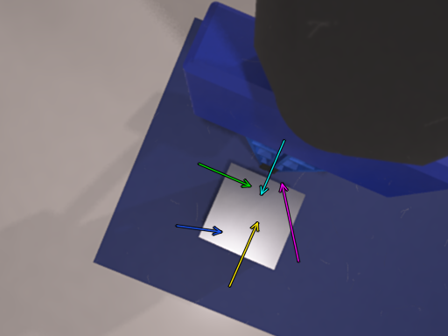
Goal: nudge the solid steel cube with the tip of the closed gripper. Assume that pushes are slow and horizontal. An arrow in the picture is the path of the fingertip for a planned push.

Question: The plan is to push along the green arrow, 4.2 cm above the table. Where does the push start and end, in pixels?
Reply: From (198, 163) to (250, 185)

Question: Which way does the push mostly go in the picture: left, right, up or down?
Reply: right

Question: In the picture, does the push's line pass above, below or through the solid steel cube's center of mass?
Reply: Above it

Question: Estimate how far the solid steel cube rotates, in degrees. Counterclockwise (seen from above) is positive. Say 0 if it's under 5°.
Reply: -27
